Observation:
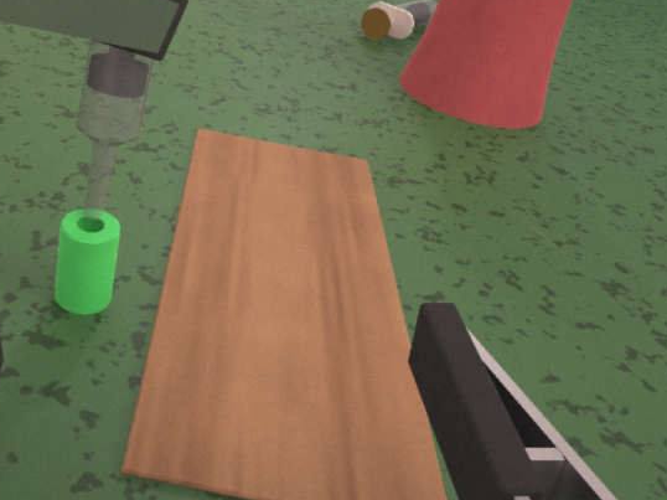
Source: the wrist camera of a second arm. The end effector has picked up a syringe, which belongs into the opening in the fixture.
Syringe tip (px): [92, 215]
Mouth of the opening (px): [90, 224]
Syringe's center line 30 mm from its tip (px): [114, 93]
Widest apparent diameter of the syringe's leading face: 19 px
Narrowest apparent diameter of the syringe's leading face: 8 px
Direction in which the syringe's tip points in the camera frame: [-0.20, 0.92, 0.33]
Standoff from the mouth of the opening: 1.2 mm
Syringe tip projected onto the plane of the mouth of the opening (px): [91, 219]
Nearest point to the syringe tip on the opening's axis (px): [91, 220]
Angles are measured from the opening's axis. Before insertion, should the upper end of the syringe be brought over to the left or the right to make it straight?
left
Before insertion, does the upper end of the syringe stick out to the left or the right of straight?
right
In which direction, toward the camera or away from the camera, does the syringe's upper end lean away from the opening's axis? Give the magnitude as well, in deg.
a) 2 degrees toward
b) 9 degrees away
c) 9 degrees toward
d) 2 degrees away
b
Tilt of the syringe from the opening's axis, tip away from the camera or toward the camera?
Toward
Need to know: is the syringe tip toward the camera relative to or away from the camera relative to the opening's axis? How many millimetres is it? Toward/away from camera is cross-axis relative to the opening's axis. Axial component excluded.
Away, 2.0 mm
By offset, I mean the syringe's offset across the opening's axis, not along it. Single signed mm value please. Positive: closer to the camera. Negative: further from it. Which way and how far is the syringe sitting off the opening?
-2.0
